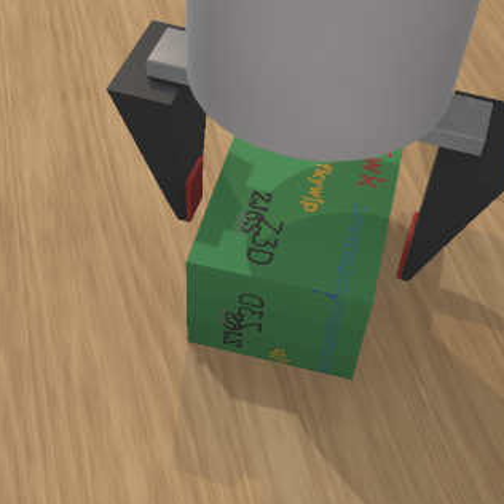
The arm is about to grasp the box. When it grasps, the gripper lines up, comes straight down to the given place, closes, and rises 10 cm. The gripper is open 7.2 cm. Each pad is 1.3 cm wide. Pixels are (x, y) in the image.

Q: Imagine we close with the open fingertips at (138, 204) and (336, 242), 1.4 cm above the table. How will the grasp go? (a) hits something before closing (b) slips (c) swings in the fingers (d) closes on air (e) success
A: a
